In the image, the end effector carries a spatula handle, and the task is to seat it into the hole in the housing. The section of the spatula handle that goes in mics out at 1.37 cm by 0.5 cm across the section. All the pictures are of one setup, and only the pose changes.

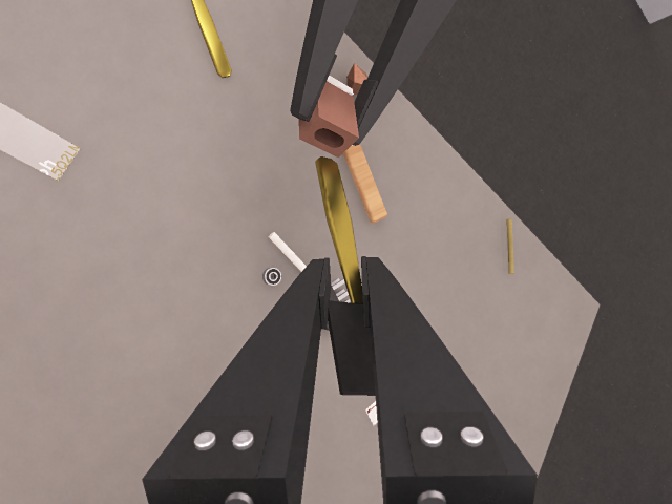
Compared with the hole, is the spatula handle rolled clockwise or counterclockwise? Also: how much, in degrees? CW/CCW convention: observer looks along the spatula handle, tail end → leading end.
13° counterclockwise

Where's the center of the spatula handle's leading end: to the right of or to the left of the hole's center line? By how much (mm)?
3.1 mm left

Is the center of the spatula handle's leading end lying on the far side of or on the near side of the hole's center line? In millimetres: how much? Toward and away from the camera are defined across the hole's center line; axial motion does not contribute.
3.4 mm to the far side

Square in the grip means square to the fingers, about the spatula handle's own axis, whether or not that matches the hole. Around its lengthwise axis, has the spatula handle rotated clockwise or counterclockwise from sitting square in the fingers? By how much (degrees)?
26° clockwise

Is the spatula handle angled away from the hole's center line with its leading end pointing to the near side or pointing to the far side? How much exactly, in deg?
8° to the far side
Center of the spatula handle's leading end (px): (325, 159)
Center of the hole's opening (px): (329, 138)
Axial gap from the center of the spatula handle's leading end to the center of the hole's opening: 13.0 mm

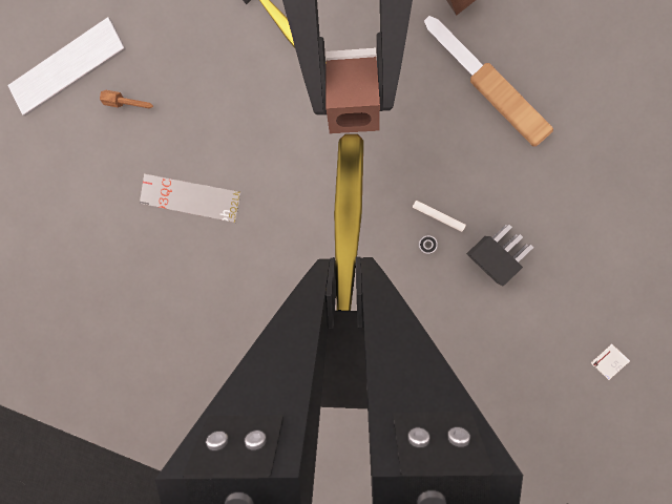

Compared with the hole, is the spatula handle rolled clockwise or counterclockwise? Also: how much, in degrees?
1° clockwise

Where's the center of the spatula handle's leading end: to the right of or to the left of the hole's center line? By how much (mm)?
1.5 mm left

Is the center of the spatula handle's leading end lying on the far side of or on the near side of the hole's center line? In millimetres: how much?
0.5 mm to the far side

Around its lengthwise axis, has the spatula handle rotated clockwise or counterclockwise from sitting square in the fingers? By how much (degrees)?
0°

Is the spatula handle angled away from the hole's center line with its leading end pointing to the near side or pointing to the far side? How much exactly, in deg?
2° to the far side
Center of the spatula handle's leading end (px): (351, 135)
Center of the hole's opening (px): (353, 120)
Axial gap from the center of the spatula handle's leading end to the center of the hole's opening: 10.5 mm

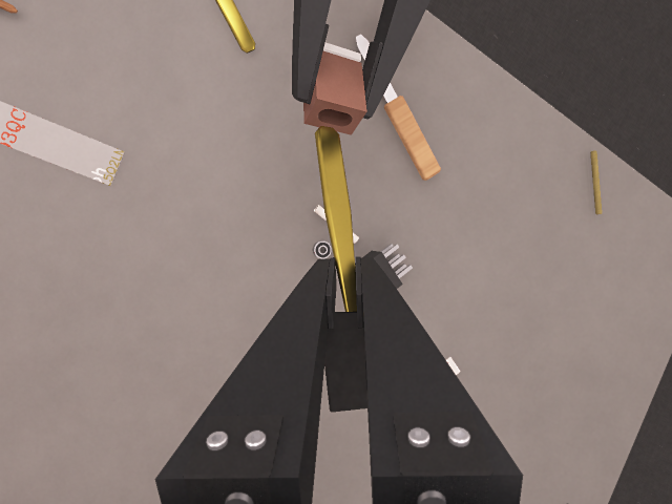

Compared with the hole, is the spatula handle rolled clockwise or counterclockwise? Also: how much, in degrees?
1° counterclockwise

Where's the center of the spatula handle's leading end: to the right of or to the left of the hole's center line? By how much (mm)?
5.0 mm left

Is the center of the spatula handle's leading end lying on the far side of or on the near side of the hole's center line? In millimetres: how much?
2.5 mm to the near side

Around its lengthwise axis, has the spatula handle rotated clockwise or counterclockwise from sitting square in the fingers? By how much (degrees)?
25° clockwise

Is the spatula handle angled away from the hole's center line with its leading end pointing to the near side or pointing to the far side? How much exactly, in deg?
2° to the near side
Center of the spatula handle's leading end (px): (326, 128)
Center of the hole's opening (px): (335, 117)
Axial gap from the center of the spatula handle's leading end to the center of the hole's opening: 9.0 mm

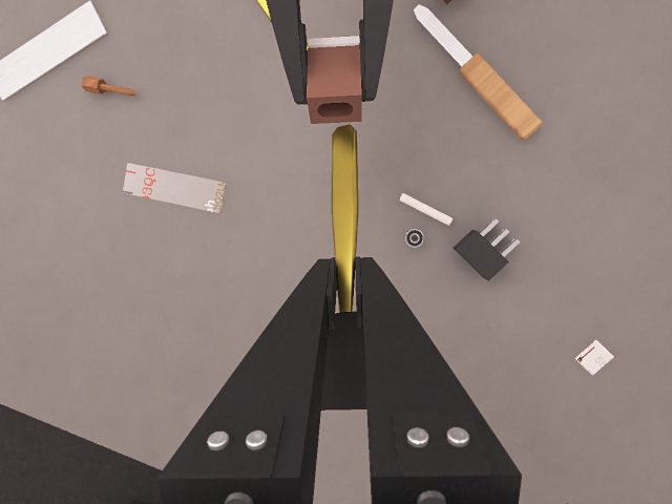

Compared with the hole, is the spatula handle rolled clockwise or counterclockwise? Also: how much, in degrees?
17° counterclockwise

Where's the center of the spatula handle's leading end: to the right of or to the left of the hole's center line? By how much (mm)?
4.7 mm right

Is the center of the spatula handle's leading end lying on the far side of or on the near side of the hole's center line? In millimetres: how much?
0.6 mm to the far side

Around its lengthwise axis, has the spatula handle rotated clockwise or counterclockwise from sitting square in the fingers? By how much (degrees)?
17° counterclockwise

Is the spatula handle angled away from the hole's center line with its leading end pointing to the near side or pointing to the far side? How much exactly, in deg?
2° to the near side
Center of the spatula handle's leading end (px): (344, 127)
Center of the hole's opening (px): (335, 110)
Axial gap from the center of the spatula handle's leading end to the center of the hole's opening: 11.3 mm

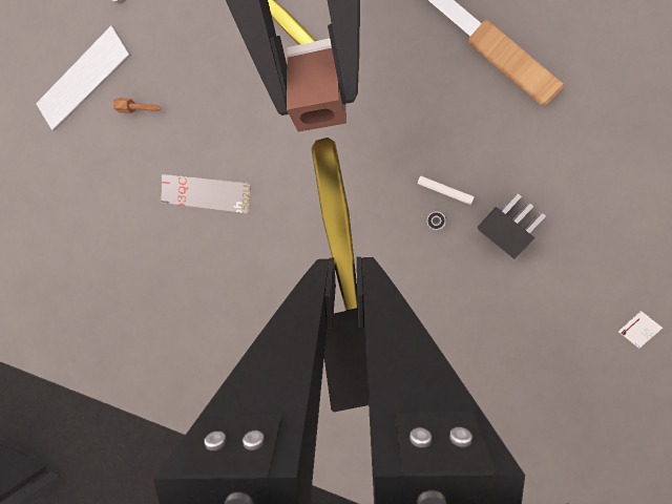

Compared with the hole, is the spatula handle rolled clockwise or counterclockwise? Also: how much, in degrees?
1° clockwise

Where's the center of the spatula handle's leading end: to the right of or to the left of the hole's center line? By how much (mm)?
2.5 mm right

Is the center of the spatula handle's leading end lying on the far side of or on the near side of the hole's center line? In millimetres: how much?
4.9 mm to the far side

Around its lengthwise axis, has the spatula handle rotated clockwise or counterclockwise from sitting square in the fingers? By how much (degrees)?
9° counterclockwise

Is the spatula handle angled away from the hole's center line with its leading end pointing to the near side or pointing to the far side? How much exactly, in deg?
9° to the far side
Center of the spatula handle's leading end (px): (322, 140)
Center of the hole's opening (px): (317, 116)
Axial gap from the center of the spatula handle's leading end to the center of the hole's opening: 12.0 mm

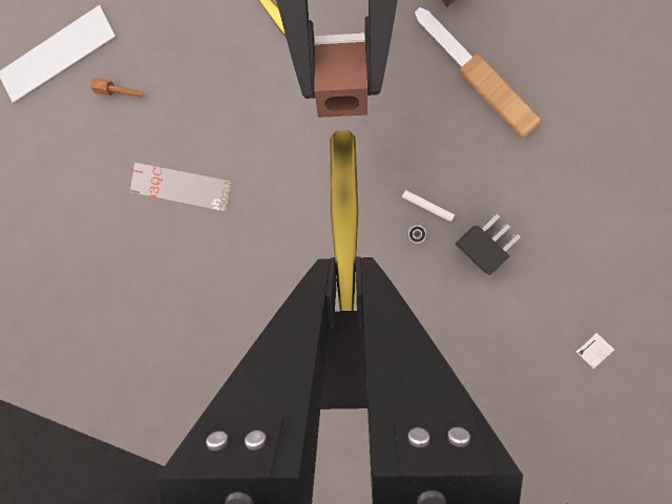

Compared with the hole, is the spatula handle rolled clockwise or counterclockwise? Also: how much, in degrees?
0°

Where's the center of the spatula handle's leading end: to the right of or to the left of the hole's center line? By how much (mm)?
0.0 mm

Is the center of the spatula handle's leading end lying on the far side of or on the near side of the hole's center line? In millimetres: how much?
0.0 mm

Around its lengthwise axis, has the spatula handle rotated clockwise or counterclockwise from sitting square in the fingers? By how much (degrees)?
0°

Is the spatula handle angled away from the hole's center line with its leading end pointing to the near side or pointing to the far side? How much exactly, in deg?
0°
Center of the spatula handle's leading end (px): (342, 132)
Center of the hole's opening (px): (341, 103)
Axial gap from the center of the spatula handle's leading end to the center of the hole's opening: 20.6 mm

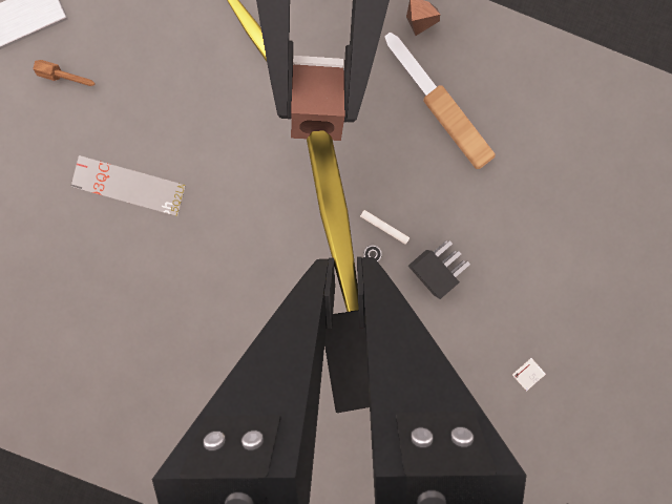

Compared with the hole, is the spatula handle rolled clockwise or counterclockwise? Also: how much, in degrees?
0°

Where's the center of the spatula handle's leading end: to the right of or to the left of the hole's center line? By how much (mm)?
0.6 mm right

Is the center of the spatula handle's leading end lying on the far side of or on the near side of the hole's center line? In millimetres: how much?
5.3 mm to the near side

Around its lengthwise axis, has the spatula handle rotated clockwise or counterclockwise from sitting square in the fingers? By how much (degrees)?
9° clockwise

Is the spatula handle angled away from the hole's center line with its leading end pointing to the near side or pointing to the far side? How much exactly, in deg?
0°
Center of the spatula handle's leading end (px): (318, 133)
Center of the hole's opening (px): (317, 127)
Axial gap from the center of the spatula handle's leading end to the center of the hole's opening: 8.4 mm

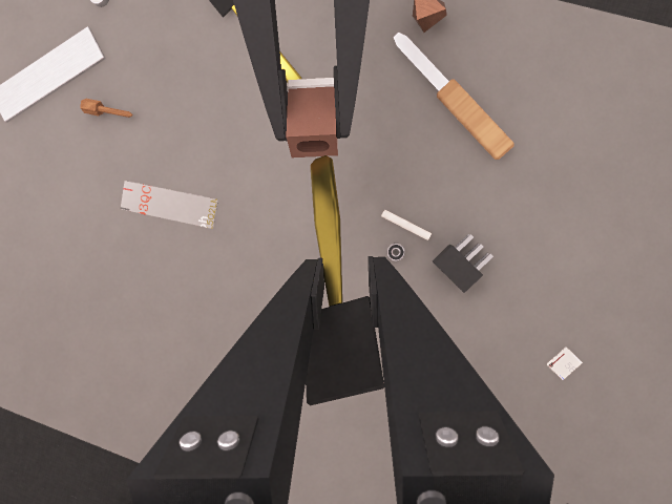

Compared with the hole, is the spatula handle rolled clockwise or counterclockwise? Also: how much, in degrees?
17° counterclockwise

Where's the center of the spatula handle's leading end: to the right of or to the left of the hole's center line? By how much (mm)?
4.8 mm right

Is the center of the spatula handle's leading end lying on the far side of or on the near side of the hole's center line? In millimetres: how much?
2.9 mm to the near side

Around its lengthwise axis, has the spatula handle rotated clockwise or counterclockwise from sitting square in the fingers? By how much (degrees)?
17° counterclockwise

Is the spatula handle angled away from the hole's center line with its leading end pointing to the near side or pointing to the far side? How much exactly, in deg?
16° to the far side
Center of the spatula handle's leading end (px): (321, 159)
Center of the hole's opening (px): (312, 146)
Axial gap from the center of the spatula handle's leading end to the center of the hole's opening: 11.0 mm
